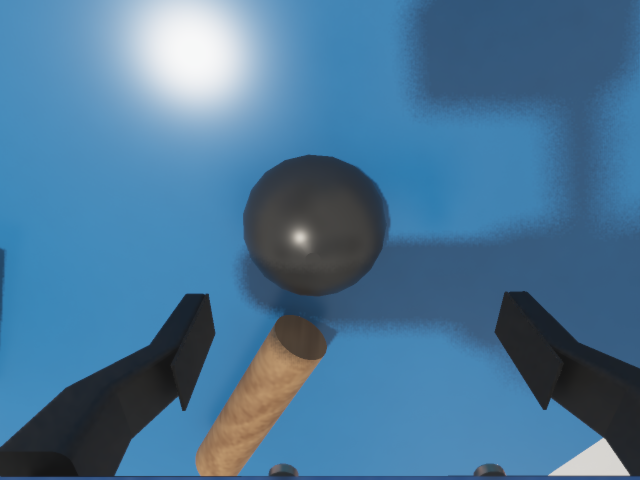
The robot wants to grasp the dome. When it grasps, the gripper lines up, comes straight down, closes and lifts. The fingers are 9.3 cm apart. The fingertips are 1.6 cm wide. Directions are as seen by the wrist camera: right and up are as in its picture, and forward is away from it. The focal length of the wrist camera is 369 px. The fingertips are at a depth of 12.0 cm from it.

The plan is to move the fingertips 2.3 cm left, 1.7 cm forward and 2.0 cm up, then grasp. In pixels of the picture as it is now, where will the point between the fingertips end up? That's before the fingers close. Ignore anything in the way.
(287, 250)

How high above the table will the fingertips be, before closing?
1.8 cm

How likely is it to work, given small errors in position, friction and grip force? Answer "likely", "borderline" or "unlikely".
unlikely

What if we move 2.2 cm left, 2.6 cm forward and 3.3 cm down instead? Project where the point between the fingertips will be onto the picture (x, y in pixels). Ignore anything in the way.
(294, 384)

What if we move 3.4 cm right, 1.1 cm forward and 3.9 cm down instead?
(448, 415)
